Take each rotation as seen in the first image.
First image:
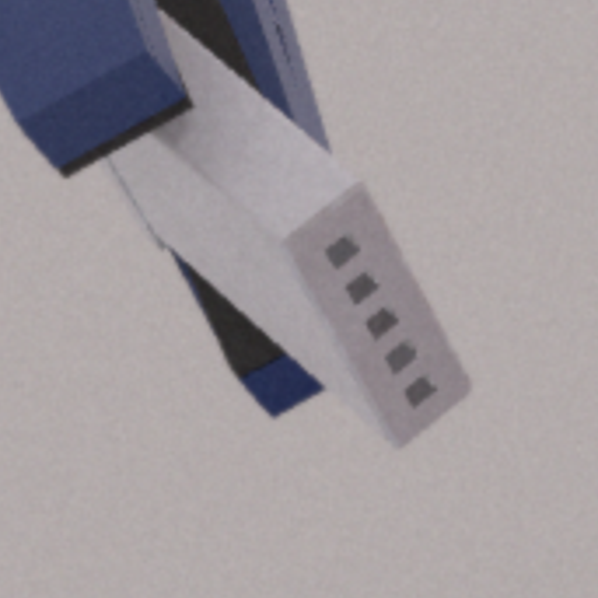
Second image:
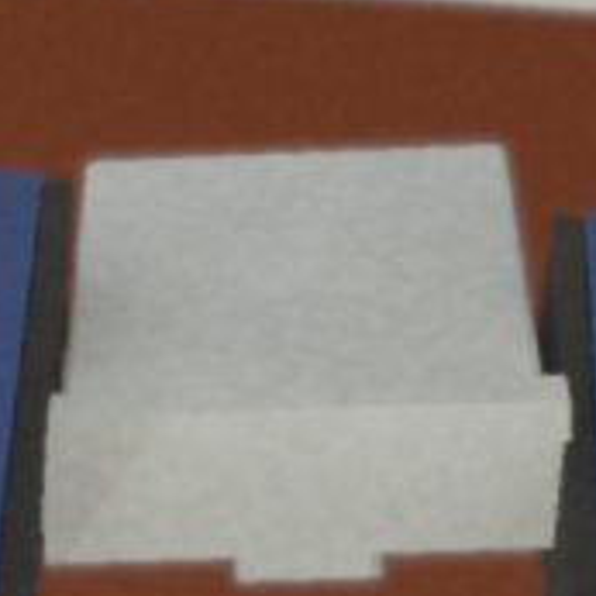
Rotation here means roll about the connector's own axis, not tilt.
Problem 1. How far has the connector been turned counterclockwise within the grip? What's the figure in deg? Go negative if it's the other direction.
-7
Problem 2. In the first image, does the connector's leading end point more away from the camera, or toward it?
toward
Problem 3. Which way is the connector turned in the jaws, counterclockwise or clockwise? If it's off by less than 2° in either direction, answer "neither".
clockwise
